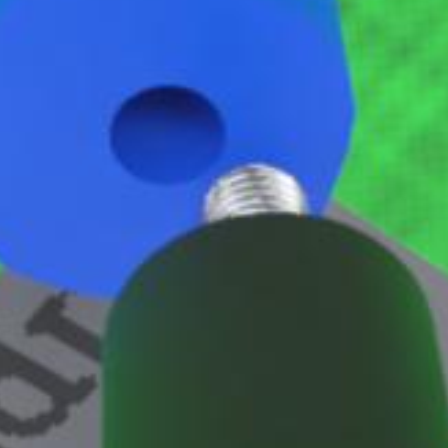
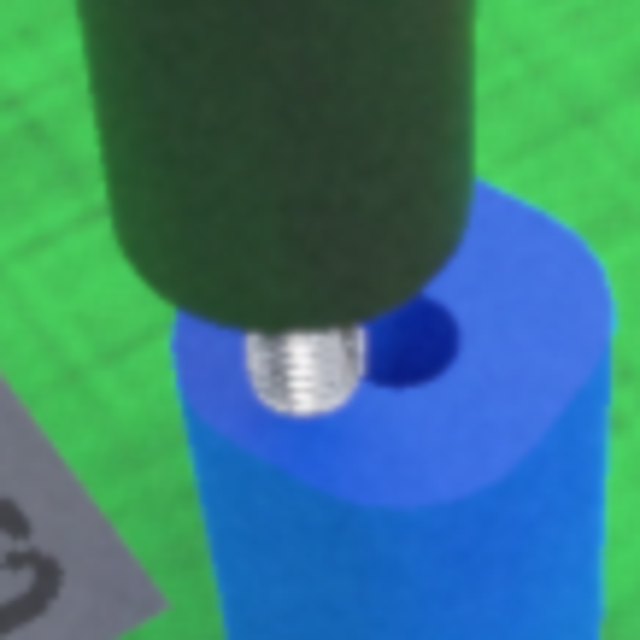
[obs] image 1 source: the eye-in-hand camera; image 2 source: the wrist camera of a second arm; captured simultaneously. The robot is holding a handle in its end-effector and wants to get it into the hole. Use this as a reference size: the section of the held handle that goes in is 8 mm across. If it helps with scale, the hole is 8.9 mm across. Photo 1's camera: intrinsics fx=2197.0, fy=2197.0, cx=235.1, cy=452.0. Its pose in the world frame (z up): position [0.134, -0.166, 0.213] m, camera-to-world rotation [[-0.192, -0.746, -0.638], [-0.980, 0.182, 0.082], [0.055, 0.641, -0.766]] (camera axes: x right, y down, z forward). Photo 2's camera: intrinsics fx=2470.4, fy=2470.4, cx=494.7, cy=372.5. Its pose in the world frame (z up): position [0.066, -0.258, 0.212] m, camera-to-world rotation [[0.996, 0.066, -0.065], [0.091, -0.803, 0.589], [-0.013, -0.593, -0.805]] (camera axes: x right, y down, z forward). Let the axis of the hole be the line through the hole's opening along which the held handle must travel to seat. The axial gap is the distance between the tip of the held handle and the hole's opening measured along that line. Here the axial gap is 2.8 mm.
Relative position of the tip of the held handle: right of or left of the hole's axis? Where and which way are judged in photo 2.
left
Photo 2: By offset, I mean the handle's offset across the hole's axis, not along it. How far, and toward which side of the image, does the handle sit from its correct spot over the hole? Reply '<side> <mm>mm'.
left 7mm
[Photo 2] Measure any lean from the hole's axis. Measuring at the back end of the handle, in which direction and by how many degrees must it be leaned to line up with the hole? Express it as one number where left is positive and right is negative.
+2°
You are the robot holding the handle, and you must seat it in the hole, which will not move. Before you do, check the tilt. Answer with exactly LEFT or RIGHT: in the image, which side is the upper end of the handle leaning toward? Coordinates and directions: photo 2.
RIGHT
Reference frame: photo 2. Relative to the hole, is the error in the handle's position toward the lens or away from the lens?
Toward the lens
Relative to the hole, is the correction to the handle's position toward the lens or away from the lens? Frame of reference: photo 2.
Away from the lens
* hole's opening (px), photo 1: [167, 136]
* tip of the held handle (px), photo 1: [255, 206]
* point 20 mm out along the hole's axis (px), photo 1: [176, 290]
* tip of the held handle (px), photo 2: [305, 372]
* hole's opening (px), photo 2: [400, 339]
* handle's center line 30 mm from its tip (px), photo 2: [283, 75]
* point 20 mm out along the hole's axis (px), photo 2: [387, 155]
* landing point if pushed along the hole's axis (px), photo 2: [308, 395]
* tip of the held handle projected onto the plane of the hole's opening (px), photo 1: [253, 186]
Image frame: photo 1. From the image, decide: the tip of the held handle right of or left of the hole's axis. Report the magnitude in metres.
right, 0.006 m
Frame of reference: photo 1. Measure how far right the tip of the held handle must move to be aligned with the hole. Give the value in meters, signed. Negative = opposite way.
-0.006
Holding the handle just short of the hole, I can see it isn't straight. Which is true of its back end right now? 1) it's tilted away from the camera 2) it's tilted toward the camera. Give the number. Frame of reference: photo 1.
2
